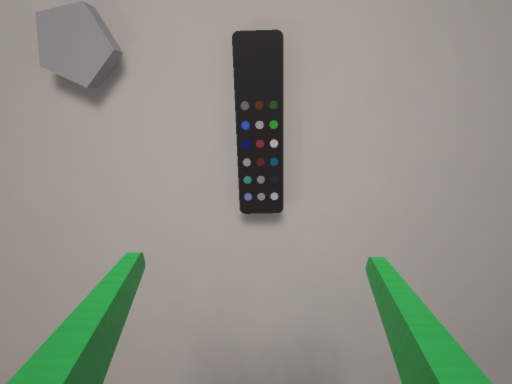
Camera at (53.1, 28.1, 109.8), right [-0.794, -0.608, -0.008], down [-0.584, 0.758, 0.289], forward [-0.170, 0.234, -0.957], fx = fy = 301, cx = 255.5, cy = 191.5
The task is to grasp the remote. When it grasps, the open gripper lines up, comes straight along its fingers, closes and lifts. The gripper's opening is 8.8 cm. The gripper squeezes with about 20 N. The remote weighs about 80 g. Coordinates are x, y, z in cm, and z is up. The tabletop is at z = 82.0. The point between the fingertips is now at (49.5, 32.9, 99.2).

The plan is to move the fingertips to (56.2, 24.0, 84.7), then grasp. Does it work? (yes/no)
no

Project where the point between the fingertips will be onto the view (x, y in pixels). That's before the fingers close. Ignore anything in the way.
(259, 31)

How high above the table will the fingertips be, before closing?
2.7 cm

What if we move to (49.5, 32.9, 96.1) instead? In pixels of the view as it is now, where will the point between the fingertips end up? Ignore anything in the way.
(256, 228)

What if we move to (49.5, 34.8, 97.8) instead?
(231, 273)

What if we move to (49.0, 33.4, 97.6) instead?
(258, 257)

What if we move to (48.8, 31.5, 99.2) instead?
(292, 245)

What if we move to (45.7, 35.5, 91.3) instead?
(278, 259)

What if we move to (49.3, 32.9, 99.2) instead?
(261, 264)

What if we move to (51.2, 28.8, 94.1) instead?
(279, 137)
